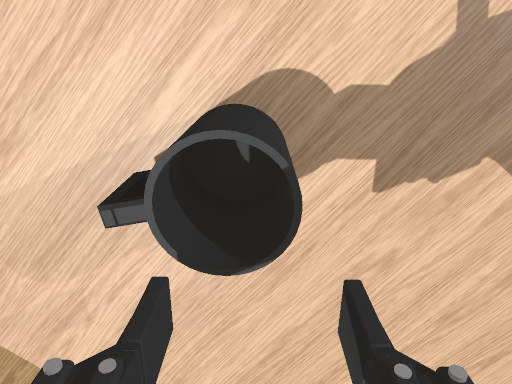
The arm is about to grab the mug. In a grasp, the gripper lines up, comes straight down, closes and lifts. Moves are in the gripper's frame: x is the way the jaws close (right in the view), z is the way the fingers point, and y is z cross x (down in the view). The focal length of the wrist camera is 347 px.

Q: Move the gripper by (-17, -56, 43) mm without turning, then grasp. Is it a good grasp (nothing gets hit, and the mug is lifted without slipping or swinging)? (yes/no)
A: yes
